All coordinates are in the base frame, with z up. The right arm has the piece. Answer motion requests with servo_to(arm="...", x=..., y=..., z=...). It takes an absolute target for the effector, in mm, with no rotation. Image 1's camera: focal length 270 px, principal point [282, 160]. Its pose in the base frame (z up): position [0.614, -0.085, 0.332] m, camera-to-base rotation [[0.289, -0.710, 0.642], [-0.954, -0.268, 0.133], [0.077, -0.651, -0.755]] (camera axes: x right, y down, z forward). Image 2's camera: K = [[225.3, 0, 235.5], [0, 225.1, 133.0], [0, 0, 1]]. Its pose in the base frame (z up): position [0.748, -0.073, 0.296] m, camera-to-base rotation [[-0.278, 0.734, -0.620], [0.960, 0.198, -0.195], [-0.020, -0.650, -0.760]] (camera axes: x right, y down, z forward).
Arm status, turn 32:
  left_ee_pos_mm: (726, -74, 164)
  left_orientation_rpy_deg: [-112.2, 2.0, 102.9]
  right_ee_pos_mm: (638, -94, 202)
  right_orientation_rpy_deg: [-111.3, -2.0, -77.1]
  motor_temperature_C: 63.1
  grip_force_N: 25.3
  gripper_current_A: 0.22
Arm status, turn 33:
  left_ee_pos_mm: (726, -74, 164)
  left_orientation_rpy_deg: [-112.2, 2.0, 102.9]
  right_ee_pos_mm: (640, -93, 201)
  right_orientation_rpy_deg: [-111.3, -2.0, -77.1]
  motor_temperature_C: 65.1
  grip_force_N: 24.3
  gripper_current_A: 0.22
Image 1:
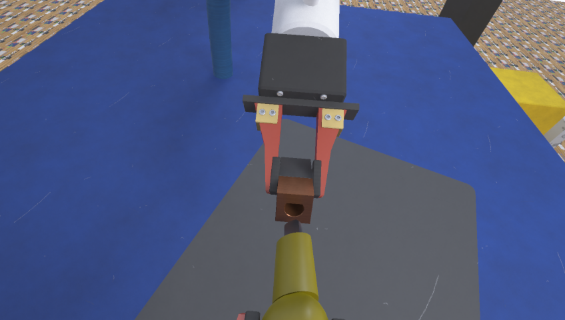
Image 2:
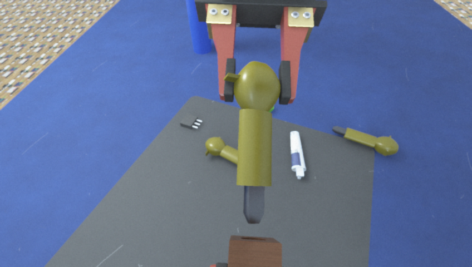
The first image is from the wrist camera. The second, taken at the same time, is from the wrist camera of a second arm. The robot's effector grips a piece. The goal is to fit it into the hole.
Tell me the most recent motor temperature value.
65.1 C

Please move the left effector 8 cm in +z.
servo_to(arm="left", x=726, y=-74, z=244)

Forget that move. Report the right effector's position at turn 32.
(638, -94, 202)
